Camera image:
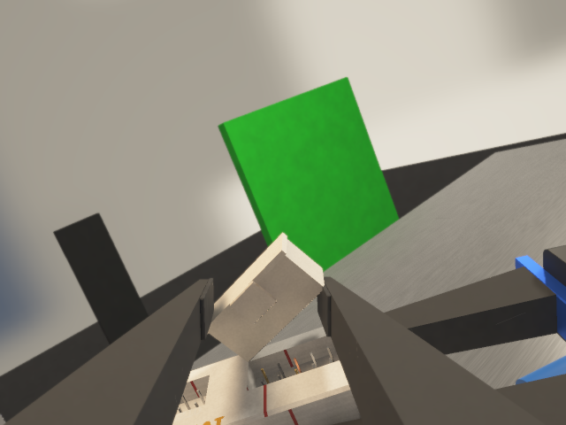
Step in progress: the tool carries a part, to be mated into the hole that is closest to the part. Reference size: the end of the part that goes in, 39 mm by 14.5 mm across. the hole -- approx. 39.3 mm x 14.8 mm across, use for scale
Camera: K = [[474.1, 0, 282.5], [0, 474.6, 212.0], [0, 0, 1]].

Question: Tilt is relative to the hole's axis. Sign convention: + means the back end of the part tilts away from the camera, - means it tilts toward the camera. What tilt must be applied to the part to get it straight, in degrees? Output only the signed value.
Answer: -8
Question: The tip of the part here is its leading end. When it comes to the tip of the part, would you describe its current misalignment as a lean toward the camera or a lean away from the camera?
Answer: Toward
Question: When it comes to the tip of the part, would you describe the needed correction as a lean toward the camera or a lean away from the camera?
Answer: Away
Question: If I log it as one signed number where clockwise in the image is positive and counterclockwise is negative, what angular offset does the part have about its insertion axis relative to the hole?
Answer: 3°
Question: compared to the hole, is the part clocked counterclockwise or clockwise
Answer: clockwise
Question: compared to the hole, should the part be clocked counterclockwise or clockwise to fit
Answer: counterclockwise
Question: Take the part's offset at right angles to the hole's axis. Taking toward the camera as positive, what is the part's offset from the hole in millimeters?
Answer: -11.5 mm
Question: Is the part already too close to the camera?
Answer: No
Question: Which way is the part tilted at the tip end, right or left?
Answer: Right
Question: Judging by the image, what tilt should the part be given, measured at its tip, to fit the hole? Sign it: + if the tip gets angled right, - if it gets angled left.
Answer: -27°
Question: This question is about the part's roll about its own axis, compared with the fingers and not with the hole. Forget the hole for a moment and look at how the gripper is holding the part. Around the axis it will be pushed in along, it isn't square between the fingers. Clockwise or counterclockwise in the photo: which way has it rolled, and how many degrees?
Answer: clockwise, 5 degrees
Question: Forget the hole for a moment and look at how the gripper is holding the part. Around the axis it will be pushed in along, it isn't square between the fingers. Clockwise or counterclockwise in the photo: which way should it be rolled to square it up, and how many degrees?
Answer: counterclockwise, 5 degrees
